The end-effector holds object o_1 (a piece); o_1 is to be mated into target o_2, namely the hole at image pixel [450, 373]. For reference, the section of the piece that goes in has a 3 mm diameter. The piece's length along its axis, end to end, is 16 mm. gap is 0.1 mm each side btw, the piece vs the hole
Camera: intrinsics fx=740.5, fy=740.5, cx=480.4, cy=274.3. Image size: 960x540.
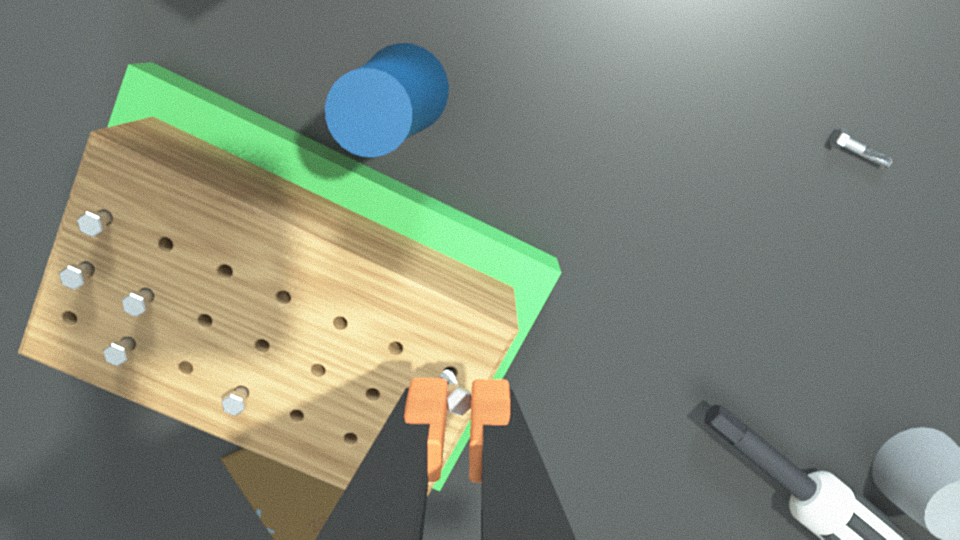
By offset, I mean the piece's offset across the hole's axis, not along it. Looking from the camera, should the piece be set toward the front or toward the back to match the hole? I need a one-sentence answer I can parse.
It should be set toward the back.
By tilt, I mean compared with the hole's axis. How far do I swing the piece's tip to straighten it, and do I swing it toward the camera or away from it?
10°, toward the camera
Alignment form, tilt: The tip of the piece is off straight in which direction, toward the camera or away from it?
The tip is off straight by 10° away from the camera.
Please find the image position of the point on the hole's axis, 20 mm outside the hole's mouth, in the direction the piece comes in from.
(445, 416)
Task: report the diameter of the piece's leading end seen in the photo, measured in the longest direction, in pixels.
15 px
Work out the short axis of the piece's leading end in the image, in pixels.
14 px
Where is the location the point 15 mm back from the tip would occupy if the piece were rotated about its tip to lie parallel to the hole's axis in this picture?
(443, 412)
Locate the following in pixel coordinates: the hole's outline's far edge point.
(449, 379)
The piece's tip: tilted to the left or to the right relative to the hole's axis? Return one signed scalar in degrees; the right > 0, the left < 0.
-10
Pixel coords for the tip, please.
(447, 377)
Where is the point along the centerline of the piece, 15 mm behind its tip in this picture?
(458, 400)
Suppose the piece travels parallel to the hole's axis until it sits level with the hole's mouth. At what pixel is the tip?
(450, 349)
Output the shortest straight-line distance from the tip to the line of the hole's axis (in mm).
6 mm
